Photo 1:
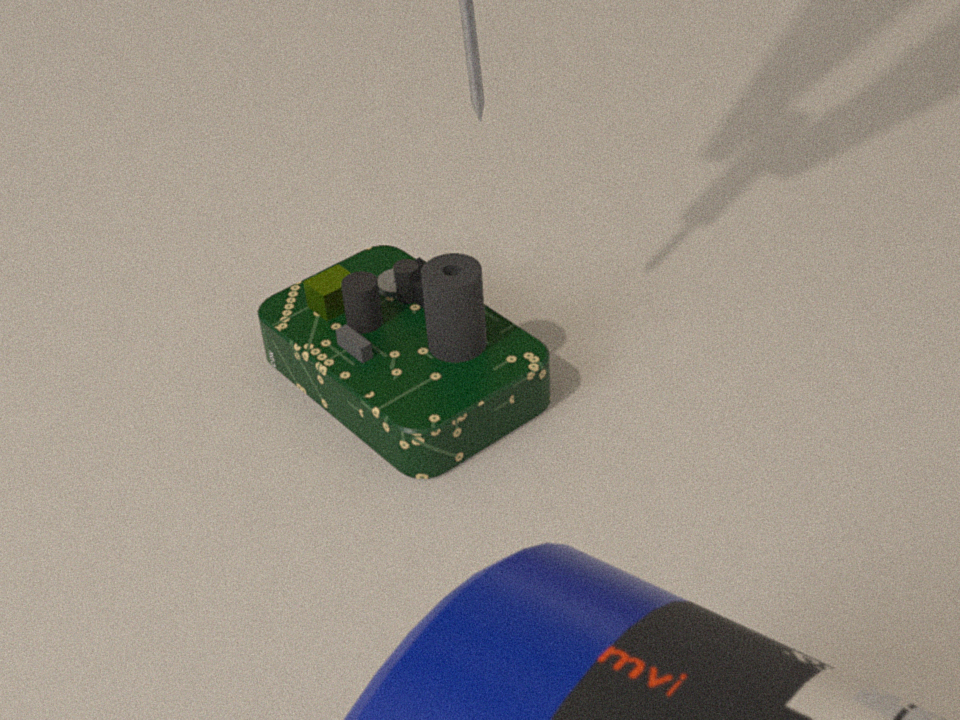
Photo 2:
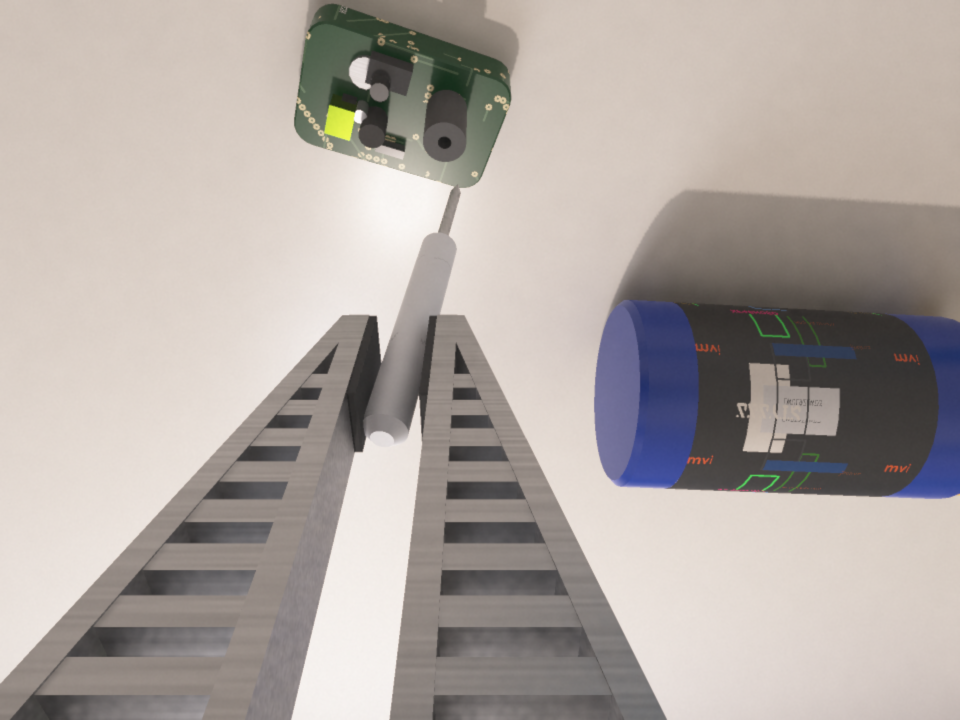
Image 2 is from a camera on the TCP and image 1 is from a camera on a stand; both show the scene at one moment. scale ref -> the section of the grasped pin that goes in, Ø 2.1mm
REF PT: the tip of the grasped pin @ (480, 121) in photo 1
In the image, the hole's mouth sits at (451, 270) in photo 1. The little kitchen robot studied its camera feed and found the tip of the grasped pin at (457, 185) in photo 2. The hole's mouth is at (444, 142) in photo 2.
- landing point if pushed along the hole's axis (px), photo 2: (460, 120)
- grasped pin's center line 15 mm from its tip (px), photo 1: (469, 27)
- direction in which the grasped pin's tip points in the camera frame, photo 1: [0.11, 0.85, 0.52]

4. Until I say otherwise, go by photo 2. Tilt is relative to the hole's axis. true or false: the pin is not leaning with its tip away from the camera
false
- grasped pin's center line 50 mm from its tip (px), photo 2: (408, 350)
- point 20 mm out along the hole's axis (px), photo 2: (441, 191)

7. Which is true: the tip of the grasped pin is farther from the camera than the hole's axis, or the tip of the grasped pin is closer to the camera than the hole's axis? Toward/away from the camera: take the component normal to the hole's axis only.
closer
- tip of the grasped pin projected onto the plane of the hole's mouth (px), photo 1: (488, 259)

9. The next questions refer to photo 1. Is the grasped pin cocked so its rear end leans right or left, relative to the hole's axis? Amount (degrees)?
left, 3°

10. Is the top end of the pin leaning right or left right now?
Left
